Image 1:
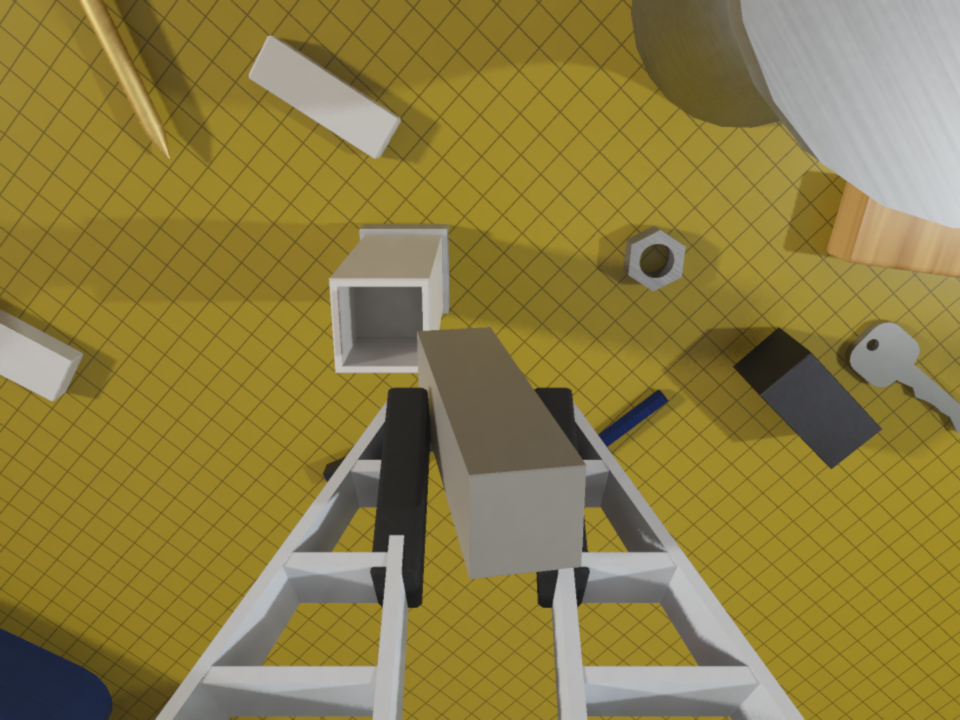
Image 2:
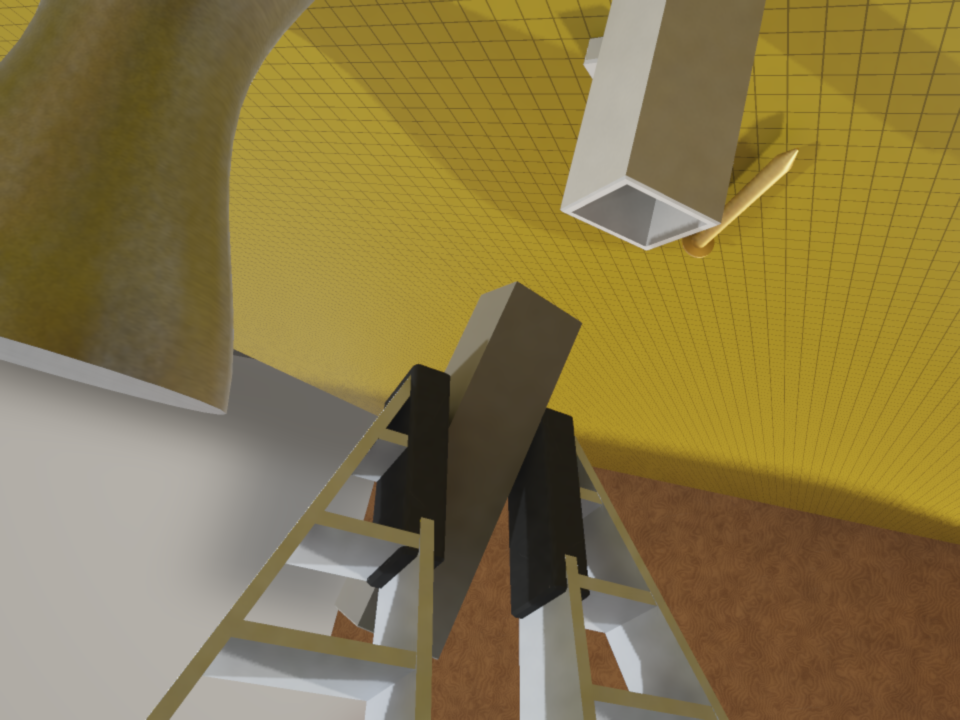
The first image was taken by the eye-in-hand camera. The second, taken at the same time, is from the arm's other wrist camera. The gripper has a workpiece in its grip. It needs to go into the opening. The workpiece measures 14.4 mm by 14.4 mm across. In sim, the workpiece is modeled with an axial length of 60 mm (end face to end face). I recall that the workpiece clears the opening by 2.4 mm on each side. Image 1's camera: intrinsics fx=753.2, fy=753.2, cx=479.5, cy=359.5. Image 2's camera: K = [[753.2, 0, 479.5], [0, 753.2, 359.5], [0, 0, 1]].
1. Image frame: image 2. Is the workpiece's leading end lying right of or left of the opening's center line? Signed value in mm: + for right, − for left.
-15.4
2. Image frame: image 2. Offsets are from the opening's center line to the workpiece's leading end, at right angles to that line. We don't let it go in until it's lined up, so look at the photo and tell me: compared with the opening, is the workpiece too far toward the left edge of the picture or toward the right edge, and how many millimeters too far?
Toward the left edge, 15.4 mm
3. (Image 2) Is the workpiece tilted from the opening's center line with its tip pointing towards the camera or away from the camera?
Away
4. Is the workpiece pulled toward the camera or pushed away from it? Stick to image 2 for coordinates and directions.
pulled
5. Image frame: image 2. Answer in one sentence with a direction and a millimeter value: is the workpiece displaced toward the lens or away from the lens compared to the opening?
It is displaced 8.2 mm toward the lens.
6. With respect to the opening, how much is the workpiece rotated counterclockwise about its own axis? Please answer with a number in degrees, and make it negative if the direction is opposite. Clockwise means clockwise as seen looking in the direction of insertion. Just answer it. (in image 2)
0
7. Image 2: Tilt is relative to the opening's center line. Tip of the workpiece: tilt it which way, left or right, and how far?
9° to the left
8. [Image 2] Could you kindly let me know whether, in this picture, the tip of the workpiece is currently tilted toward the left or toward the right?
The tip is tilted toward the right.
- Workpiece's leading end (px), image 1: x=454, y=363
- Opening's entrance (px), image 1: x=381, y=327
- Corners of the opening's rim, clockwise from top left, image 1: x=336, y=286, x=422, y=286, x=424, y=366, x=342, y=366
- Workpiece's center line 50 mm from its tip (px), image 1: x=509, y=483
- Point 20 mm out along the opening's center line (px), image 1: x=369, y=355
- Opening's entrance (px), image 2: x=637, y=217
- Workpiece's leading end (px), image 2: x=530, y=307
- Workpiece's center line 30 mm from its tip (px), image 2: x=462, y=459
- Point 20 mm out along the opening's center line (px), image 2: x=615, y=313
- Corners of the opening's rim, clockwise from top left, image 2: x=570, y=212, x=626, y=183, x=707, y=224, x=645, y=246
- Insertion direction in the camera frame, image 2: [0.25, -0.95, 0.21]
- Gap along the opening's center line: 25.2 mm
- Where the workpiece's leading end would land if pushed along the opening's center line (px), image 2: x=562, y=182
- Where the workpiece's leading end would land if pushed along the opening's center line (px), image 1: x=457, y=326
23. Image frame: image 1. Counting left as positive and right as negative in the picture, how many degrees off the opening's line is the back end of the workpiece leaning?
-10°
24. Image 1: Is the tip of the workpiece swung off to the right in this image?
No.
